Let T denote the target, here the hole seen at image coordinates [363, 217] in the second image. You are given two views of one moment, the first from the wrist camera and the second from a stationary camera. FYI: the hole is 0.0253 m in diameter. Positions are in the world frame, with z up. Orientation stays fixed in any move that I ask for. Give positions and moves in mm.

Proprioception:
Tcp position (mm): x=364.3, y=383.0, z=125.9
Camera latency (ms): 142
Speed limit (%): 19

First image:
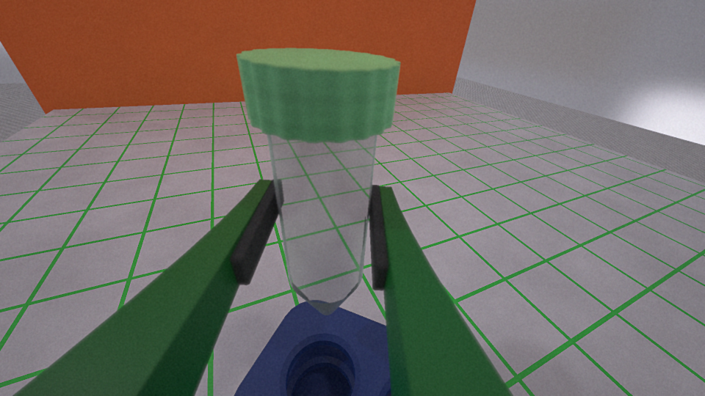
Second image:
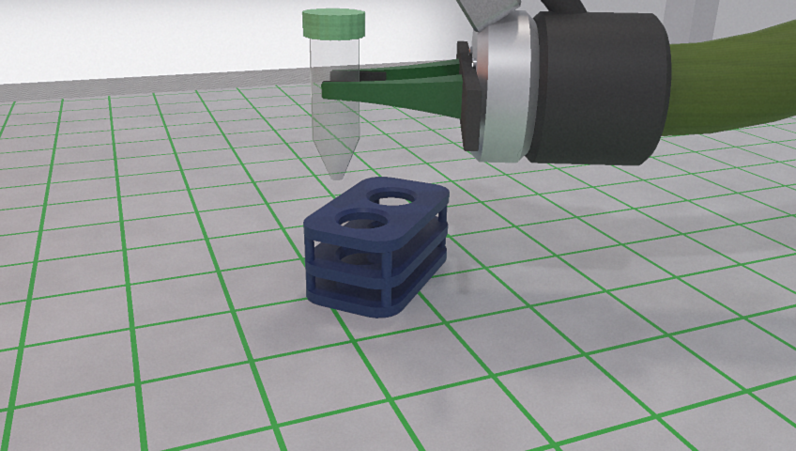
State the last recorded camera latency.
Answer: 142 ms

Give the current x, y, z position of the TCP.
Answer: x=364.3, y=383.0, z=125.9
